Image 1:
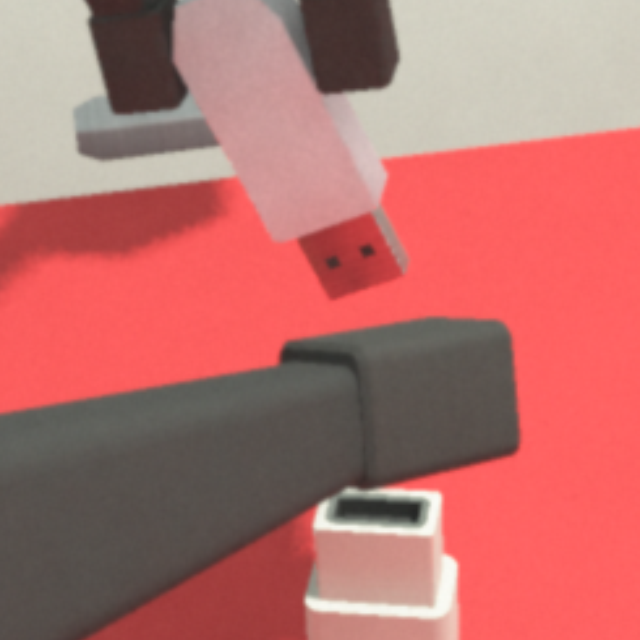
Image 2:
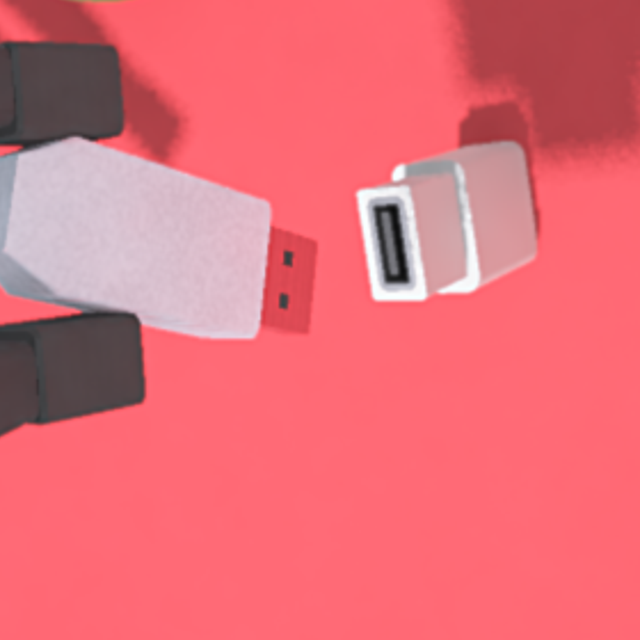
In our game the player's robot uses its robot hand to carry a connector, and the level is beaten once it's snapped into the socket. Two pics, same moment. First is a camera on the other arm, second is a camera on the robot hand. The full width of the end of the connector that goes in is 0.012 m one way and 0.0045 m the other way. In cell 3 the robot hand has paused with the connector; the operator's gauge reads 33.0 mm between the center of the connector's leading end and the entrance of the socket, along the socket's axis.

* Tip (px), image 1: (370, 281)
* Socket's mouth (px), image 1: (377, 510)
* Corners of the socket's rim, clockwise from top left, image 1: (338, 497), (423, 501), (418, 523), (332, 518)
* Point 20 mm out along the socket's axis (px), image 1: (371, 393)
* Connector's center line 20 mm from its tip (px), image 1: (306, 162)
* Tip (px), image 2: (301, 288)
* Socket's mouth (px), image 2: (391, 244)
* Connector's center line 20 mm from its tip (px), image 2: (190, 258)
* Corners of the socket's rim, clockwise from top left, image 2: (372, 205), (398, 202), (411, 283), (384, 284)
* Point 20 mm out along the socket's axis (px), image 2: (313, 273)
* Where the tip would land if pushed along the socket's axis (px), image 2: (436, 235)
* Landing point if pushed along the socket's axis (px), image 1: (380, 474)

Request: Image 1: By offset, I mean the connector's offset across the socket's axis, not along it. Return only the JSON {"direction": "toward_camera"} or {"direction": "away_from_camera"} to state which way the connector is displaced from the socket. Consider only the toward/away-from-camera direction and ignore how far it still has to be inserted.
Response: {"direction": "away_from_camera"}

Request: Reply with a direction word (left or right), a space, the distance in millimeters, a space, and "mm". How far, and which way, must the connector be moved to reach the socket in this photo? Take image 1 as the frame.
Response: left 0.6 mm

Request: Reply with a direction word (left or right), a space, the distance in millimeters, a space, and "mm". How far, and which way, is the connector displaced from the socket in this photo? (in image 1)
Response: right 0.6 mm

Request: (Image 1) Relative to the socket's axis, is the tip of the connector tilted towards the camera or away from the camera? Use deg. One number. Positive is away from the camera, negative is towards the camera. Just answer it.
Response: -4

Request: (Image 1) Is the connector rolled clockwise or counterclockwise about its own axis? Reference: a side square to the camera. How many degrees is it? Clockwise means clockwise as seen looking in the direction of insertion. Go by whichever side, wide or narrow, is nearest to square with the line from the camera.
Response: 22 deg clockwise
